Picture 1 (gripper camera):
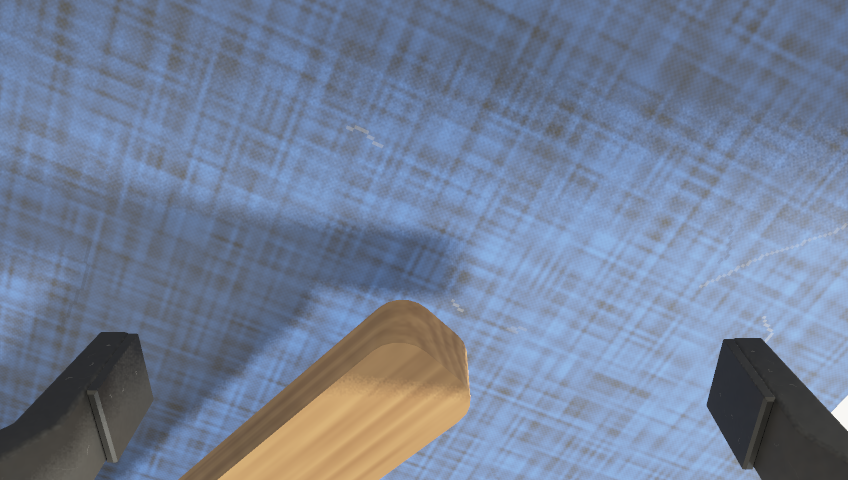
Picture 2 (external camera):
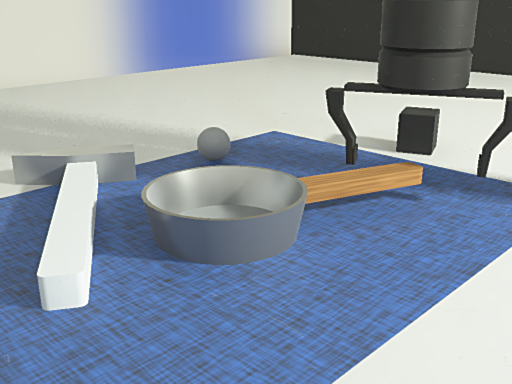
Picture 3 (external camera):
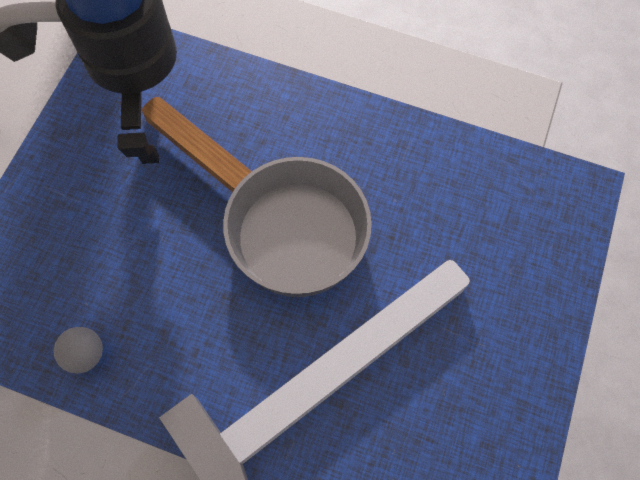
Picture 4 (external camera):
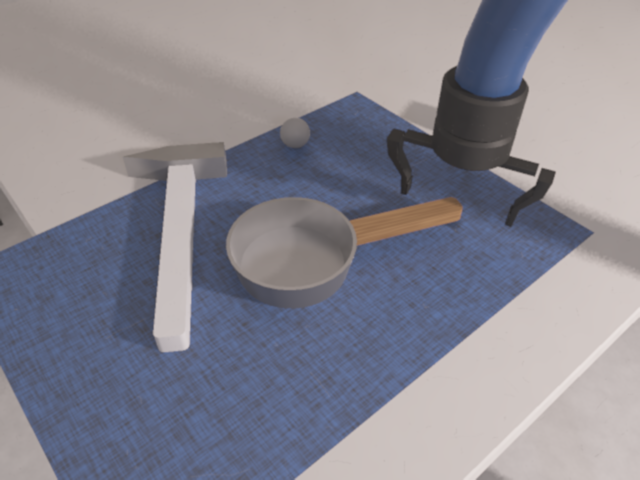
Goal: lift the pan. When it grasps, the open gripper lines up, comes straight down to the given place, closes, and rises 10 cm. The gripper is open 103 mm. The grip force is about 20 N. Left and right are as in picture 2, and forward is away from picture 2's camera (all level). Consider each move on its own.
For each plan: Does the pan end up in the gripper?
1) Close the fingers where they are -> No.
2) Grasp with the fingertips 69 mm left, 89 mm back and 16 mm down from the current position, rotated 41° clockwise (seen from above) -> No.
